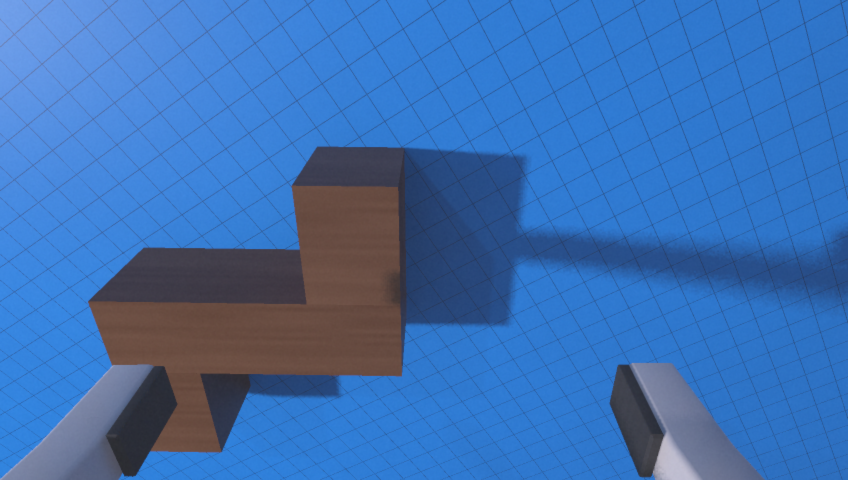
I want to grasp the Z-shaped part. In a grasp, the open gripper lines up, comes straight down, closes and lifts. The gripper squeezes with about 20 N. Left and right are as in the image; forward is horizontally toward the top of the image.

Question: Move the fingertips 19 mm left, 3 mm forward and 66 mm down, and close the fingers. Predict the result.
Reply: It's held firmly, and lifts cleanly.

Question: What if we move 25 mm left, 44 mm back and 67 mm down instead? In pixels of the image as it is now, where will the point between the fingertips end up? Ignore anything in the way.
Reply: [341, 341]

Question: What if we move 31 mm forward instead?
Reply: [385, 262]

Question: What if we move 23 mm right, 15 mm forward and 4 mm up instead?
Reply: [505, 342]
